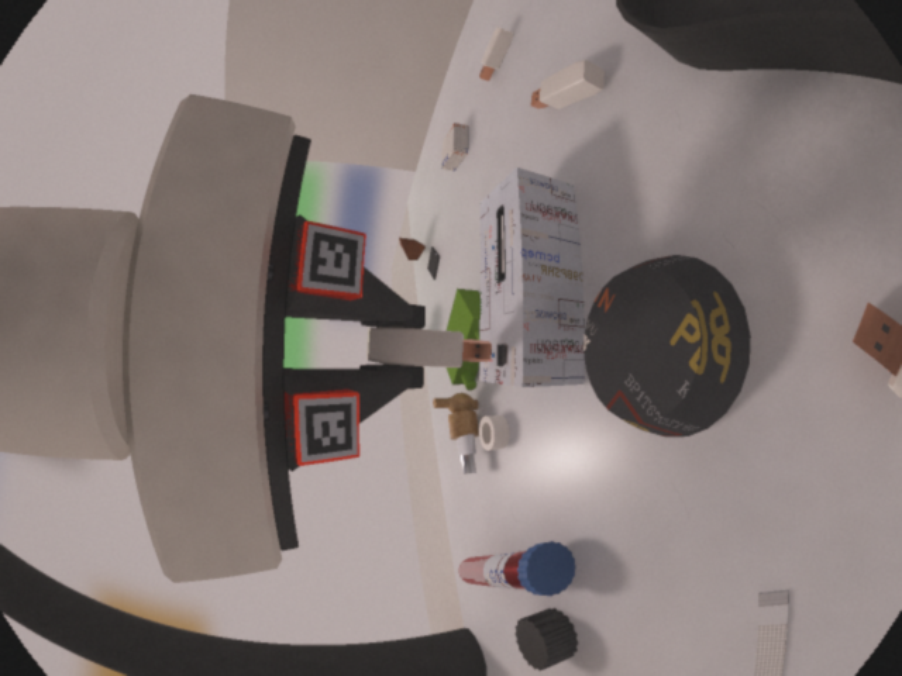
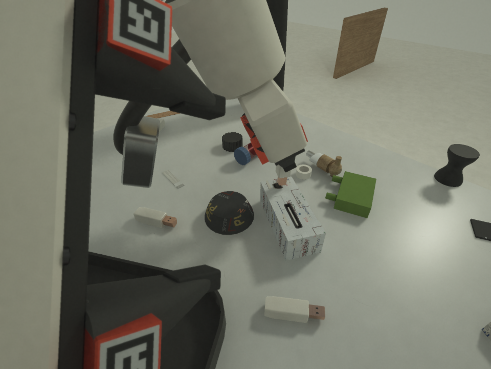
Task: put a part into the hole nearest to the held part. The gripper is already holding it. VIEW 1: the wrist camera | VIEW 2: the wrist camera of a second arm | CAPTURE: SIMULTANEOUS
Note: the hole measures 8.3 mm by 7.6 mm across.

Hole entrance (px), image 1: [501, 355]
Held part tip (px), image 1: [487, 351]
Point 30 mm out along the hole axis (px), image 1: [422, 353]
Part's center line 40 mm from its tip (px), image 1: [379, 345]
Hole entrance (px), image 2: [277, 185]
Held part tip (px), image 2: [281, 183]
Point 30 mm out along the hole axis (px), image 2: [279, 161]
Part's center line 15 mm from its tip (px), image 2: [282, 171]
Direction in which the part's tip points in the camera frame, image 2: [-0.02, 0.75, 0.66]
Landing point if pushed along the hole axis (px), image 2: [281, 185]
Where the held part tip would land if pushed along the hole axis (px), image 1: [497, 351]
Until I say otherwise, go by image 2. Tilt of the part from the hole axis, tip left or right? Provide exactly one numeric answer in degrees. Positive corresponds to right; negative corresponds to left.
-2.3
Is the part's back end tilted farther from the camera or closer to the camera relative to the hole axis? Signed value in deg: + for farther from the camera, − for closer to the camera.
-1.1
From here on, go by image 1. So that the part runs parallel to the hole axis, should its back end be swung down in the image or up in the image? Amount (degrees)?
Down, 1.8°
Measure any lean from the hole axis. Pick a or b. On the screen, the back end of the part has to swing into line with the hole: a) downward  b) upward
a
